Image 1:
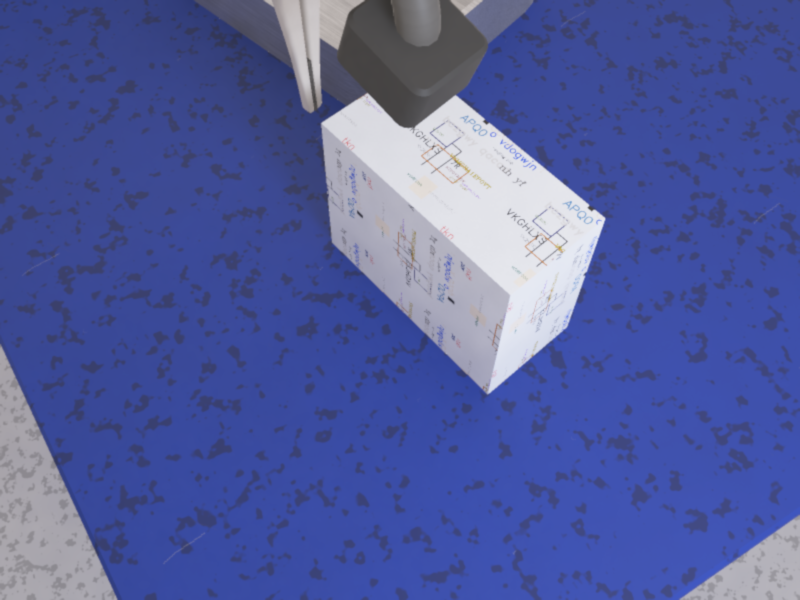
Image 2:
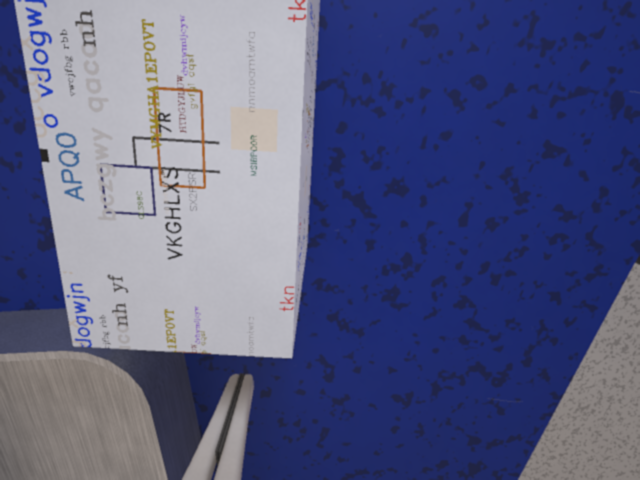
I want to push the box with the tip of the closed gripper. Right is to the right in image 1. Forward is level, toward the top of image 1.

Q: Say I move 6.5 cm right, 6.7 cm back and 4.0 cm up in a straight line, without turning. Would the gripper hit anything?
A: Yes.
